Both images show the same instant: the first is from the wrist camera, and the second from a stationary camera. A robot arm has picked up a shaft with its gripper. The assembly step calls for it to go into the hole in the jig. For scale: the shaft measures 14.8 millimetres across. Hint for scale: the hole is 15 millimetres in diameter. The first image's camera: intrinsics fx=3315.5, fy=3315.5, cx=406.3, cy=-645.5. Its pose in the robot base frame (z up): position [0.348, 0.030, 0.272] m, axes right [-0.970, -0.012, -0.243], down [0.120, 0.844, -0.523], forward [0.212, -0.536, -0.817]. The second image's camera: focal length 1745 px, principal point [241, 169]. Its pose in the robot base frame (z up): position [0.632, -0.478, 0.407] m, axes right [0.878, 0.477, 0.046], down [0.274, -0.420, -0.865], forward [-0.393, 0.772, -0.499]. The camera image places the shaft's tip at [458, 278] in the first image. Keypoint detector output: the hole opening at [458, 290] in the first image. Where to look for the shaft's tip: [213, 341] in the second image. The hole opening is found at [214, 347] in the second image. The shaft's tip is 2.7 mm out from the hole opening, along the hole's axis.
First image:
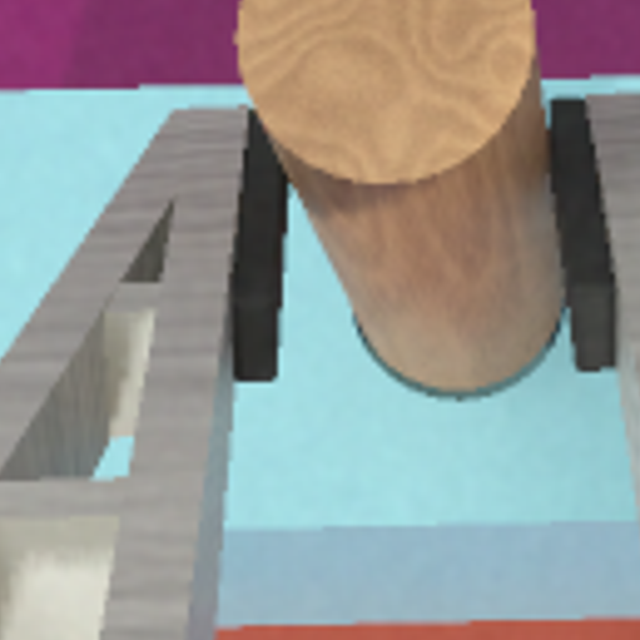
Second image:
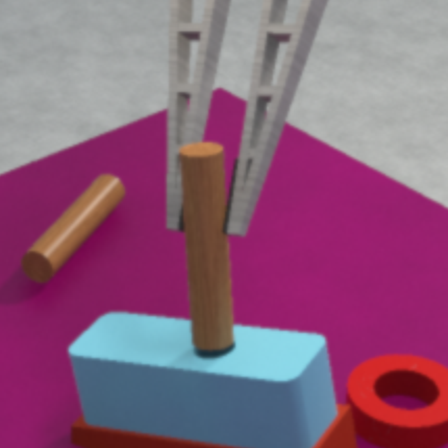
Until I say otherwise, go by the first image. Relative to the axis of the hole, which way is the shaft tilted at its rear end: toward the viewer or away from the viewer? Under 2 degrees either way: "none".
Toward
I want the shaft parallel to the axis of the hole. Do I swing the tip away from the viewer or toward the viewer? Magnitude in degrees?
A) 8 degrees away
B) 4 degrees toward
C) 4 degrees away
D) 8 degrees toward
D
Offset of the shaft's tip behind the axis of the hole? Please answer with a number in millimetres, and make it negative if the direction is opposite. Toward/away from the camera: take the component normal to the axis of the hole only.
0.1
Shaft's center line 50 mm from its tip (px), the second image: [204, 205]
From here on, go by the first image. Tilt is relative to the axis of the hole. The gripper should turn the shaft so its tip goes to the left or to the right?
So the tip goes to the left.
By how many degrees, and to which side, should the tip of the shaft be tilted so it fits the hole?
3° to the left
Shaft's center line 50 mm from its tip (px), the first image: [411, 120]
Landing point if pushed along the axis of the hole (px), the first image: [458, 290]
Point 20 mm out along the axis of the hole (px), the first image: [457, 195]
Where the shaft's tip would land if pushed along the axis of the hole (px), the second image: [214, 347]
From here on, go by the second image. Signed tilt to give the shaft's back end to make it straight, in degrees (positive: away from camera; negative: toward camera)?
-5°
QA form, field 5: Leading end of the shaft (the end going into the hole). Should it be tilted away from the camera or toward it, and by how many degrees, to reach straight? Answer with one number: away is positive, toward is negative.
5°
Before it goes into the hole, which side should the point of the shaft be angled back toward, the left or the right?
It should be angled back toward the right.
